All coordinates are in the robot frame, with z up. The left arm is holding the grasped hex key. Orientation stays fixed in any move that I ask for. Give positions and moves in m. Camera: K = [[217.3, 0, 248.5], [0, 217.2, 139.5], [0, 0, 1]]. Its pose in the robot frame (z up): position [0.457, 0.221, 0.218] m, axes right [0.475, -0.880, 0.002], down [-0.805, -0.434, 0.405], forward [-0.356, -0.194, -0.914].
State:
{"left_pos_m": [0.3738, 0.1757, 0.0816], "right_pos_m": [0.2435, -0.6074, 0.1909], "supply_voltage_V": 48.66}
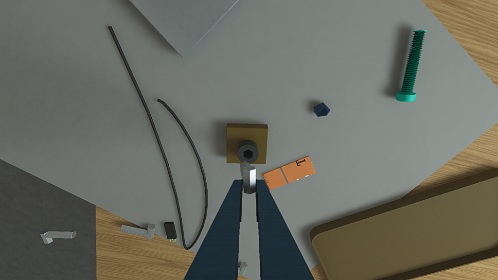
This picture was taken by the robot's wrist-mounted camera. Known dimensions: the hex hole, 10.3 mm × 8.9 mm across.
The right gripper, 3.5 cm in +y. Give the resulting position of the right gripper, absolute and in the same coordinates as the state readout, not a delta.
[0.2435, -0.5724, 0.1909]
